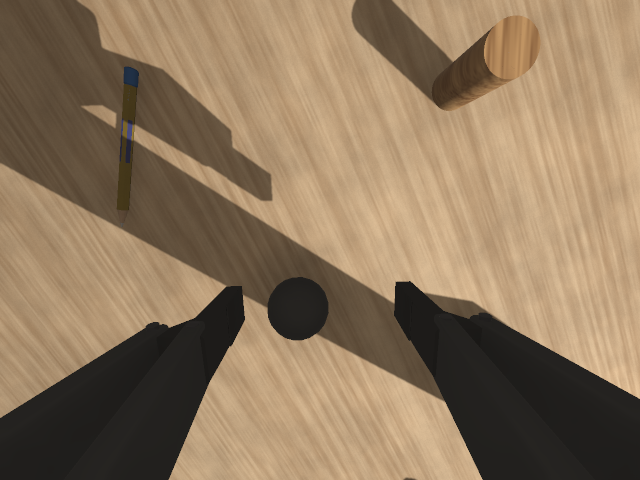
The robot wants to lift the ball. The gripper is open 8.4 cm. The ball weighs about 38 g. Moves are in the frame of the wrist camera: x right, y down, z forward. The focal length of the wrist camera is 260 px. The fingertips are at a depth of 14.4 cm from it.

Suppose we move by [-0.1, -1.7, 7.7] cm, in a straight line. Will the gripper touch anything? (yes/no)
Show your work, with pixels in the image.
Path of the gripper's tip: [319, 301] to [318, 259]
Height above the table: 8.6 cm to 0.7 cm
Nothing is in the way.
Answer: no

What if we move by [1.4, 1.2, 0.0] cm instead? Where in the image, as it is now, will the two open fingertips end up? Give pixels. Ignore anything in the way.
[268, 324] and [419, 320]

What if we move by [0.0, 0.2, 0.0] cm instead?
[243, 307] and [394, 302]

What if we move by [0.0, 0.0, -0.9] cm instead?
[239, 307] and [400, 302]

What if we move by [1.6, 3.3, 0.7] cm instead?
[275, 357] and [419, 353]

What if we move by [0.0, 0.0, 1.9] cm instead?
[252, 295] and [386, 292]

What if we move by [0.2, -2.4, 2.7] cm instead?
[258, 256] and [386, 252]

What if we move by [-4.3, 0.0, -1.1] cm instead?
[153, 308] and [317, 303]

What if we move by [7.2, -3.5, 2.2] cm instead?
[366, 240] and [497, 237]
